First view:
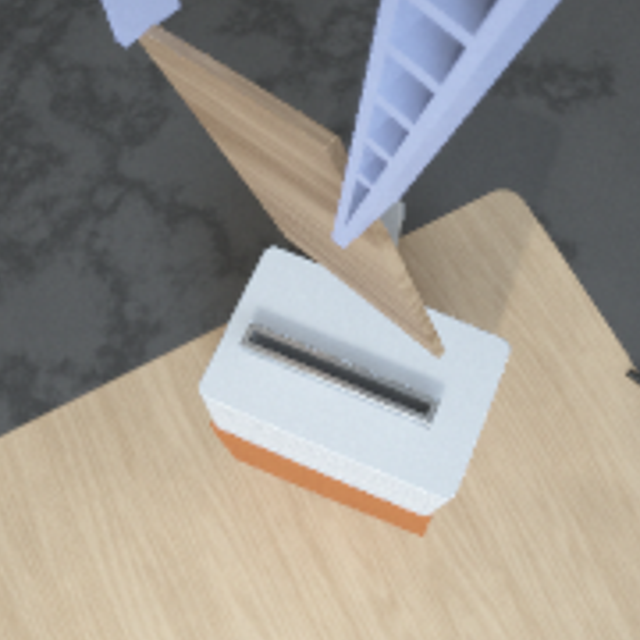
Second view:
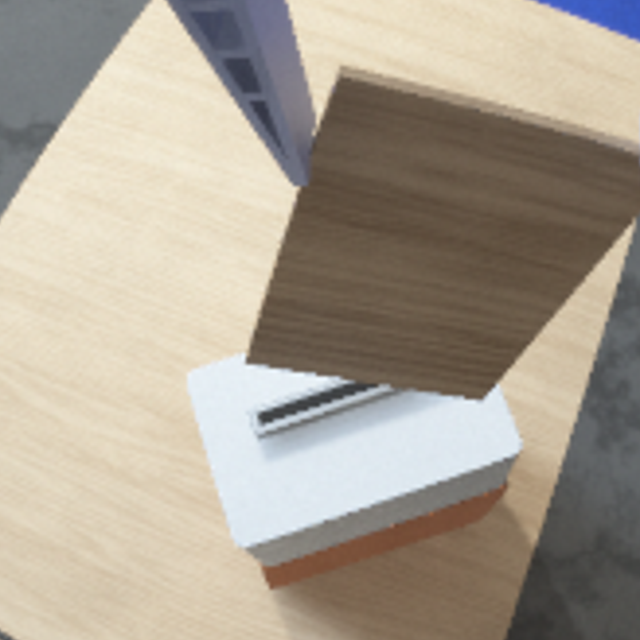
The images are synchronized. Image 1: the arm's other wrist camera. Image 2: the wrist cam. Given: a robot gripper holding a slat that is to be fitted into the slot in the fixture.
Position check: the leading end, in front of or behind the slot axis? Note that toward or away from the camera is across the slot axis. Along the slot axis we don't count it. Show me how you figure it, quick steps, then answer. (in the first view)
The first view: leading end at (361, 290), slot at (339, 372)
The second view: leading end at (366, 378), slot at (358, 386)
Let g be the gap along the axis, d the offset away from the first view's camera, and s the offset to the right in the first view
s ≈ 2.8 mm
In the first view it looks 23.7 mm out along the axis: 0.28 g + 0.96 d - 0.02 s = 23.7
In the second view it looks 1.8 mm out along the axis: 0.31 g - 0.87 d - 0.39 s = 1.8
Solving: g = 43.3 mm, d = 12.1 mm
=> Behind

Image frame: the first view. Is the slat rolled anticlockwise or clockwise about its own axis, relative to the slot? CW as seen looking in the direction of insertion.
Clockwise

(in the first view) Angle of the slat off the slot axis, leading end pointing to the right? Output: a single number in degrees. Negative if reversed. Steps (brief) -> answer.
Leading end at (361, 290)
50 mm back along its center line: (303, 199)
If it were straight, that would be at (374, 209)
The difference has a component of 72.7 px to the left
At about 4.39 px/mm, that's 72.7 / 4.39 = 16.6 mm
Its back end leans asin(16.6 / 50) = 19° that way, so its leading end points to the right
=> 19
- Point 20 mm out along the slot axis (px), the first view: (342, 354)
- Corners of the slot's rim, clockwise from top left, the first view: (253, 330), (431, 404), (427, 416), (248, 341)
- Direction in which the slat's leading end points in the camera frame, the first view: [0.38, 0.39, 0.84]
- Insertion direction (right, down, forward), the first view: [0.07, 0.33, 0.94]
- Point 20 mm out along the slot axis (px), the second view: (354, 364)
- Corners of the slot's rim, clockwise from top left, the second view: (256, 413), (454, 348), (459, 360), (260, 426)
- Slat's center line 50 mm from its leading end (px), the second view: (429, 269)
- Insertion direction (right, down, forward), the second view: [-0.08, 0.32, 0.94]
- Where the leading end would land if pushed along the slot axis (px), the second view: (372, 424)
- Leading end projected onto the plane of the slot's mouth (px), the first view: (353, 338)
